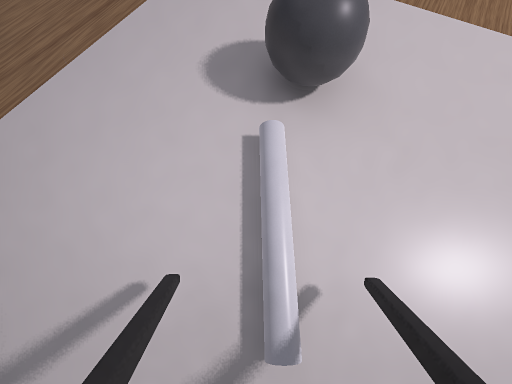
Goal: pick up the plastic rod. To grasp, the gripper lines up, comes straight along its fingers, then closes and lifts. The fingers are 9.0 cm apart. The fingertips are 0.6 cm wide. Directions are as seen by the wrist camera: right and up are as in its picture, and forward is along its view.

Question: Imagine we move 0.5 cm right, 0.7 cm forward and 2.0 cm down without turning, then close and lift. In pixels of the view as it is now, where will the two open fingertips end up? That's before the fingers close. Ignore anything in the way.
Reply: [193, 311] and [367, 314]

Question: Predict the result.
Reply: It's held firmly, and lifts cleanly.
